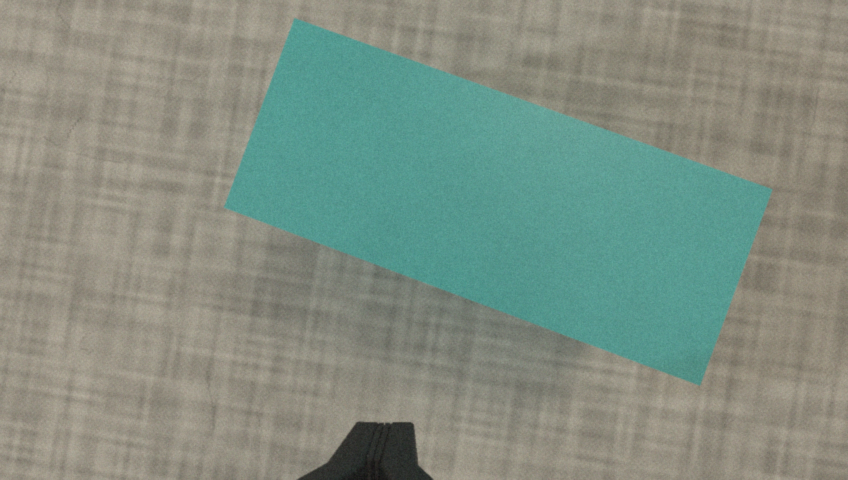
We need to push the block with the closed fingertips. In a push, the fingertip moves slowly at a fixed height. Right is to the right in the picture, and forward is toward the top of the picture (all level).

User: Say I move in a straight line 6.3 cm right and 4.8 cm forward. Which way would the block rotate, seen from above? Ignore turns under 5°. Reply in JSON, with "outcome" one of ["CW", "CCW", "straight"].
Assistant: {"outcome": "CCW"}

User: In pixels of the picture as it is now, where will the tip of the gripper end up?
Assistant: (654, 267)

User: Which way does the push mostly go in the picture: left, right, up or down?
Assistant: right

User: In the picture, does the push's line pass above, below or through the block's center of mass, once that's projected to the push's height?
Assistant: Below it

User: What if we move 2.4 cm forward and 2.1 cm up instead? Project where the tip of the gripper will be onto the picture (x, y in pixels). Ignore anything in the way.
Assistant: (372, 396)

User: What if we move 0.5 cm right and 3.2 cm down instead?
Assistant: (413, 423)
